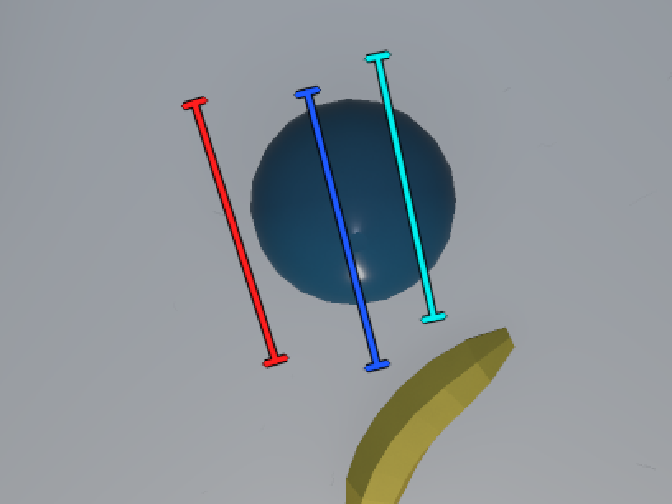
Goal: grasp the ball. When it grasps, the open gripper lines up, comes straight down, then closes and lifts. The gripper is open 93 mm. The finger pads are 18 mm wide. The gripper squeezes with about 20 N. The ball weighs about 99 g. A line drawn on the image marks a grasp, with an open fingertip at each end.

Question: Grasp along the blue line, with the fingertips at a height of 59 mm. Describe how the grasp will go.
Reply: It slips out of the fingers as they lift.
